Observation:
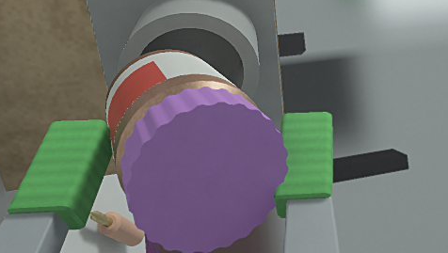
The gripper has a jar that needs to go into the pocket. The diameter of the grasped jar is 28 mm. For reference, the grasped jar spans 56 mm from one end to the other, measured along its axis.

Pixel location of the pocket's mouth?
[191, 74]

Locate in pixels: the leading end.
[165, 99]

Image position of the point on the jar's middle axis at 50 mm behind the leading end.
[206, 164]

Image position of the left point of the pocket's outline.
[136, 65]

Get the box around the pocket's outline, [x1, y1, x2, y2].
[135, 28, 243, 118]

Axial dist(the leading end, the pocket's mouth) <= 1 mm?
No

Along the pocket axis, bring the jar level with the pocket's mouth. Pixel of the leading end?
[172, 72]

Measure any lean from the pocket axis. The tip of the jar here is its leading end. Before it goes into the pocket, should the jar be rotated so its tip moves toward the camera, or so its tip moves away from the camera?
It should be rotated so its tip moves toward the camera.

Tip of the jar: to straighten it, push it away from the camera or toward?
Toward

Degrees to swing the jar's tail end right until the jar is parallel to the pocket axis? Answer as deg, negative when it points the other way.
-12

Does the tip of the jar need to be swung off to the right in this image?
Yes.
